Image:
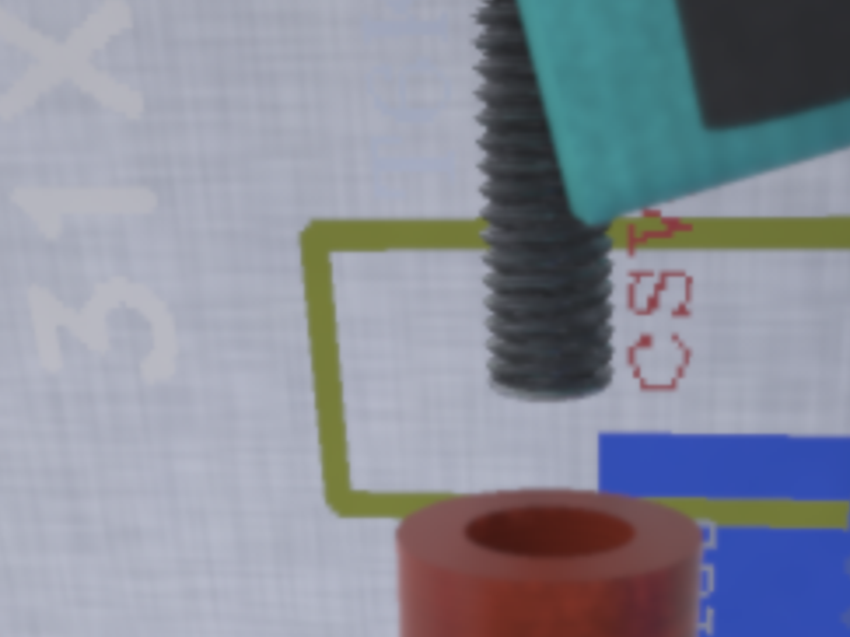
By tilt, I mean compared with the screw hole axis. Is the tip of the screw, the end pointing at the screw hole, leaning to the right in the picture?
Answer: Yes
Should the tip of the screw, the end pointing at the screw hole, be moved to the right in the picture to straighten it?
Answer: No
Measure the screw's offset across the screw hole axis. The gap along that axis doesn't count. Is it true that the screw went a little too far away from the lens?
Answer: Yes
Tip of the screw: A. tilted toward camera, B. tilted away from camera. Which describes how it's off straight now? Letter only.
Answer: B
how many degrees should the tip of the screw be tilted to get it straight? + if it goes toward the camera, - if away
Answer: +6°
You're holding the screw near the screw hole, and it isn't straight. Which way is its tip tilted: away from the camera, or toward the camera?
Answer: away
